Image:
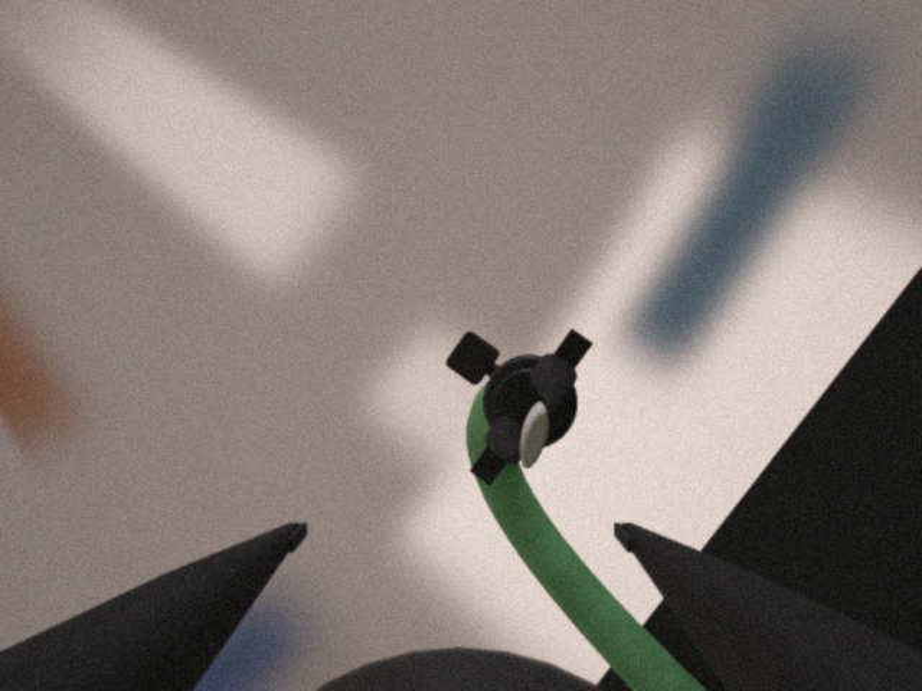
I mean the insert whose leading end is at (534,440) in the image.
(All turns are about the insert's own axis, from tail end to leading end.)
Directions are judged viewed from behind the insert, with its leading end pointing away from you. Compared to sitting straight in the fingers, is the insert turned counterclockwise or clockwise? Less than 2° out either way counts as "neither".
Clockwise
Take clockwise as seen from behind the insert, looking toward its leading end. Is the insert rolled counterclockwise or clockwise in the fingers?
Clockwise
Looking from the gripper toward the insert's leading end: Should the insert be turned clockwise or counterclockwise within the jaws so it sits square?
Counterclockwise
